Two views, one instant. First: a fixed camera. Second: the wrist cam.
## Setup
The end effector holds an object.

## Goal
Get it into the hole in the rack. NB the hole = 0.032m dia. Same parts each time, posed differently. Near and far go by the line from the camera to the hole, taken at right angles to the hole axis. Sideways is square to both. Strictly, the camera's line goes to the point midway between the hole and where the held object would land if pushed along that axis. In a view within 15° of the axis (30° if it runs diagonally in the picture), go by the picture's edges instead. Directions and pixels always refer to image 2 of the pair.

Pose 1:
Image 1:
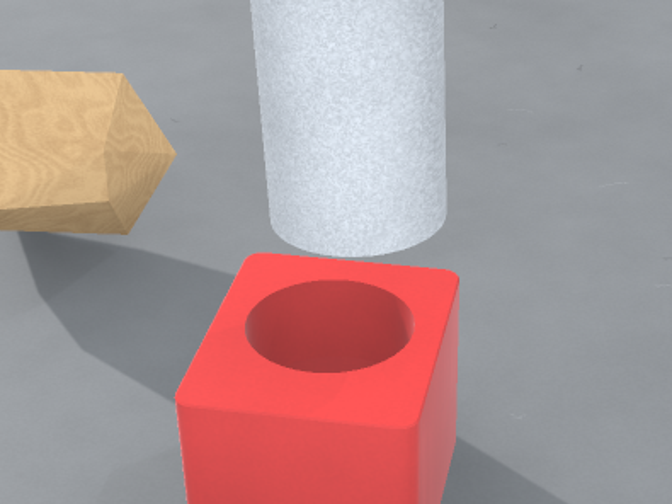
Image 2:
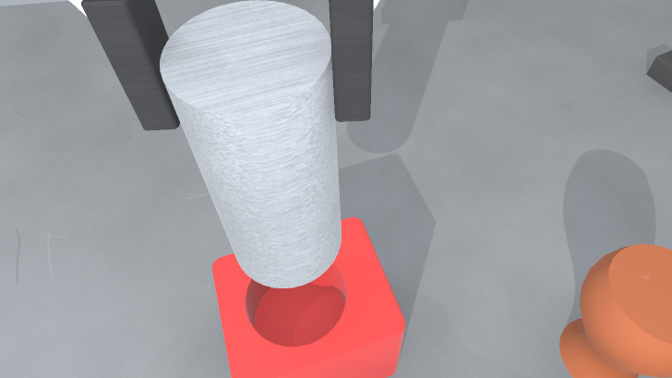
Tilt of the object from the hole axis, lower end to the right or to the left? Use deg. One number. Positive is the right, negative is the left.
1
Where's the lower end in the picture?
(288, 236)
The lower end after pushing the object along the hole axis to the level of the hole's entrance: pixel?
(295, 276)
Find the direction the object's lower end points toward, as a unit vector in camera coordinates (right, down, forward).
[0.01, 0.65, 0.76]

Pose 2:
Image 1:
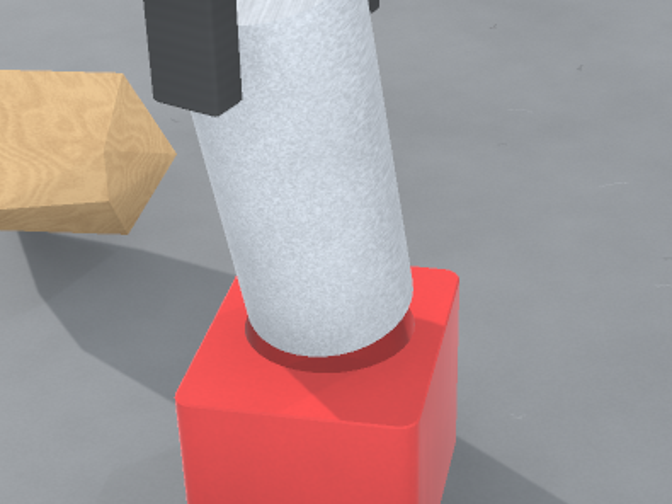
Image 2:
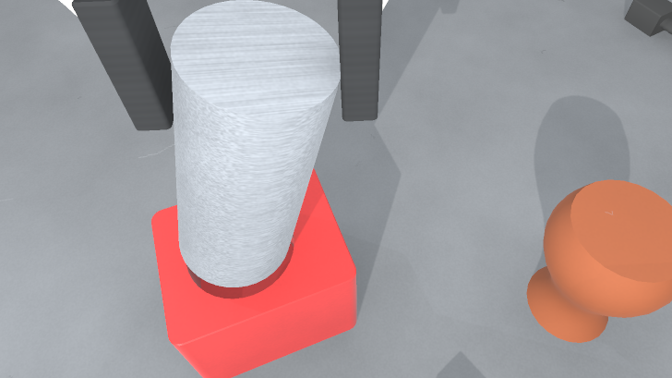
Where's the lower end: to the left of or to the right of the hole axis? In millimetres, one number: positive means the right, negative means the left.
0.0
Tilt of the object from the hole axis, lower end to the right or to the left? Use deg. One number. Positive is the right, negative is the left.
-13
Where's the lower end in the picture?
(236, 235)
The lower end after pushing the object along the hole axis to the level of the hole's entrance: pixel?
(240, 245)
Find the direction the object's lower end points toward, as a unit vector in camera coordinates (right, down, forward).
[-0.24, 0.64, 0.73]

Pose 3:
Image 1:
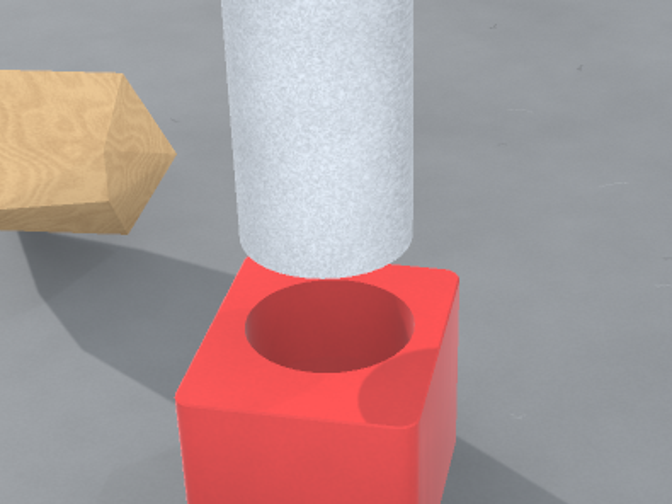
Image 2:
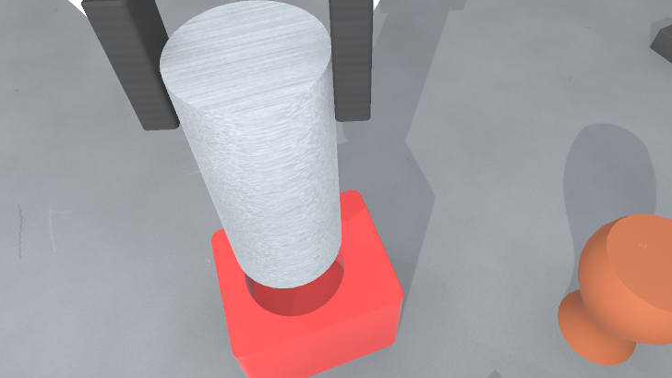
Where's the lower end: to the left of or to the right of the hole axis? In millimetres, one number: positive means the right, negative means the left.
0.0
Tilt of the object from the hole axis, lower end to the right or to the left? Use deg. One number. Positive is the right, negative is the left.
0
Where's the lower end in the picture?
(288, 236)
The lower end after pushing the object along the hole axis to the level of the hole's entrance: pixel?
(294, 266)
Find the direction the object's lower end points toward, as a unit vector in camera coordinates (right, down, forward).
[0.01, 0.65, 0.76]
